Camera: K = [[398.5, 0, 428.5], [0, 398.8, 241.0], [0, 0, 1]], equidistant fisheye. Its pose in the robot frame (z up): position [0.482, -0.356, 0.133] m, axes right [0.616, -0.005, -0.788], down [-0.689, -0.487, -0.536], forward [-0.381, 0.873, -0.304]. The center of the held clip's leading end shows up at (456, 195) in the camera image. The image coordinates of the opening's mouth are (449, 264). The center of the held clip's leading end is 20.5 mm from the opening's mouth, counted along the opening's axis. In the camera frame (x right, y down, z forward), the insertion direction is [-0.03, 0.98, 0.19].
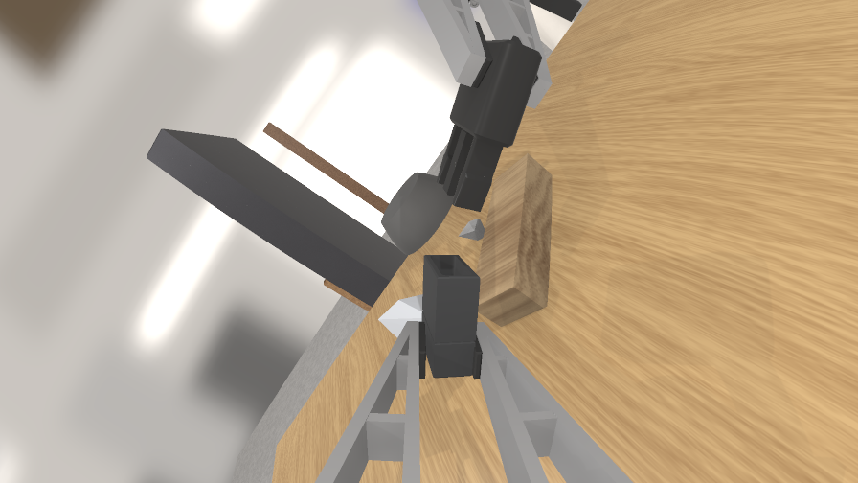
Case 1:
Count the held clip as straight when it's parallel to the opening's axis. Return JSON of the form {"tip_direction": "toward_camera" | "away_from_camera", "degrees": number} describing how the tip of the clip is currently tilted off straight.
{"tip_direction": "away_from_camera", "degrees": 11}
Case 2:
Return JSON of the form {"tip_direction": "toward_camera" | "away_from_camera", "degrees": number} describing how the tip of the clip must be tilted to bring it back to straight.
{"tip_direction": "toward_camera", "degrees": 11}
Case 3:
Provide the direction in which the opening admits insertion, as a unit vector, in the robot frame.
[-0.77, -0.31, -0.56]
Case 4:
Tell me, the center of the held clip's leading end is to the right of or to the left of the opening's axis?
right
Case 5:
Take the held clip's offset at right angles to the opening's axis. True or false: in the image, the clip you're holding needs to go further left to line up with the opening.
True
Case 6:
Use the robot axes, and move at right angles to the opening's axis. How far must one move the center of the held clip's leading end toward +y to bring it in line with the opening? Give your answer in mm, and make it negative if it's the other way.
6
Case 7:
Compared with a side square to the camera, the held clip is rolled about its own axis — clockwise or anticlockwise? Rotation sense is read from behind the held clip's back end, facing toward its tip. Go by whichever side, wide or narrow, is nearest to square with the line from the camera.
anticlockwise
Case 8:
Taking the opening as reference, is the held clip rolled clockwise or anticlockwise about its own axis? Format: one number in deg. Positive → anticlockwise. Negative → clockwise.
6
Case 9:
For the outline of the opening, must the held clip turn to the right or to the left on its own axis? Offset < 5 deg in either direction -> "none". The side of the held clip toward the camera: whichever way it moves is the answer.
left
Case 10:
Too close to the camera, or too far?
Too close.
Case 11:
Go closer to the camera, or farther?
Farther.
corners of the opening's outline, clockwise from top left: (429, 255), (455, 255), (473, 275), (442, 275)
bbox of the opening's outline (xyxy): [429, 255, 473, 275]
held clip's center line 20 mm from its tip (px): (480, 123)
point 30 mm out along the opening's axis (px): (453, 159)
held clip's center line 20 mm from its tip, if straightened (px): (459, 120)
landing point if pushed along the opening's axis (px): (453, 269)
